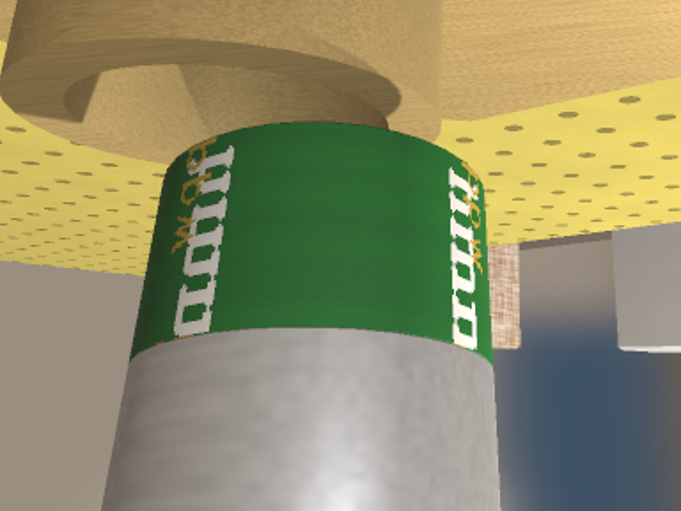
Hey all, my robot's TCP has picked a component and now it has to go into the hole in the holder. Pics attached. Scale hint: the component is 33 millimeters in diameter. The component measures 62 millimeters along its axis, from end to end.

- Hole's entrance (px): [233, 122]
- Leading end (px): [327, 197]
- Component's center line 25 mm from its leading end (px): [310, 457]
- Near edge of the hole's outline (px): [227, 66]
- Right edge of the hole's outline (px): [386, 134]
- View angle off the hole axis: 73 degrees
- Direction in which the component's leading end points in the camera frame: [-0.02, -0.84, 0.54]
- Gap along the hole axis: 9 mm
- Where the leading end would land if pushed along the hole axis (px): [333, 115]
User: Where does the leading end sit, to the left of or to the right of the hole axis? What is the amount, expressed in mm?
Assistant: Right, 11 mm
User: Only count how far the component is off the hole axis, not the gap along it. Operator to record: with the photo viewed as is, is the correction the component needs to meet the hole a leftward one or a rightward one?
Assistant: Leftward
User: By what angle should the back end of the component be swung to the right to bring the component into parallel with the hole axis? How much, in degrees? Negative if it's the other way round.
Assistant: 1
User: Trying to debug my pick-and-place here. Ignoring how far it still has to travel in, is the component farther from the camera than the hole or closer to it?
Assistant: Closer
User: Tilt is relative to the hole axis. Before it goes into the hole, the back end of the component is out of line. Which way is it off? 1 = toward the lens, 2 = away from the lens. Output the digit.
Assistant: 1
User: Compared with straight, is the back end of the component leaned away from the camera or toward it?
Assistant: Toward the camera
